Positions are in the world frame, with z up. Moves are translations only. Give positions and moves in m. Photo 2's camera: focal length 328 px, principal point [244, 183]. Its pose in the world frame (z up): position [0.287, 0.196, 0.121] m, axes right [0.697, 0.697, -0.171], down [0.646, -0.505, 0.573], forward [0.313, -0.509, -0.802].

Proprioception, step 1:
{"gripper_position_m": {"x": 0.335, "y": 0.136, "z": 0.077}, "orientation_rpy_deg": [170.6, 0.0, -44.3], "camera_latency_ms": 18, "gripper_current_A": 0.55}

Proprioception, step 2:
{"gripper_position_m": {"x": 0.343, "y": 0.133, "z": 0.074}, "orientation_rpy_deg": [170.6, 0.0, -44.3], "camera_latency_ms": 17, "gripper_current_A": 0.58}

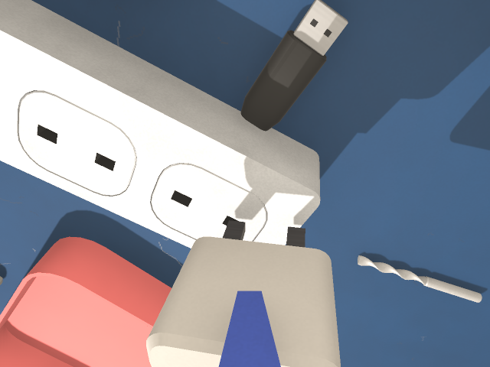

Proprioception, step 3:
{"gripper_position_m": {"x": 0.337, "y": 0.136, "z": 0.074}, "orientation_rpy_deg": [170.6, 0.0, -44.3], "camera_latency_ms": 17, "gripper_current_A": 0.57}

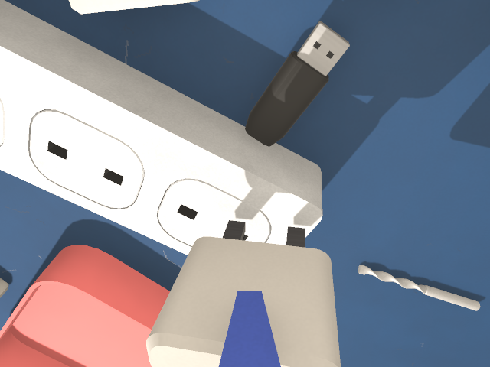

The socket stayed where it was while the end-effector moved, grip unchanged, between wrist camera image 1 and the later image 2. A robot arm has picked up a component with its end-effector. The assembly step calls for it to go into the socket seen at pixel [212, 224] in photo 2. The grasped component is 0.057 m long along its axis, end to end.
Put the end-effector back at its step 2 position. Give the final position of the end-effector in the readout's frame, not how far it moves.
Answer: {"x": 0.343, "y": 0.133, "z": 0.074}

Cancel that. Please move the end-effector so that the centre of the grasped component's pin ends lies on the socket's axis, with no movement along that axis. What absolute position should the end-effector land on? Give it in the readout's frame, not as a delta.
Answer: {"x": 0.325, "y": 0.118, "z": 0.074}

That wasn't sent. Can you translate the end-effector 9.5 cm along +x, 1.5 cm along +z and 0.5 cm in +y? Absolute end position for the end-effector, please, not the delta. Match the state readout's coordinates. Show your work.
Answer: Now at {"x": 0.337, "y": 0.136, "z": 0.074}
Move by {"x": 0.095, "y": 0.005, "z": 0.015}
x: 0.337 + 0.095 = 0.432
y: 0.136 + 0.005 = 0.141
z: 0.074 + 0.015 = 0.089
Answer: {"x": 0.432, "y": 0.141, "z": 0.089}
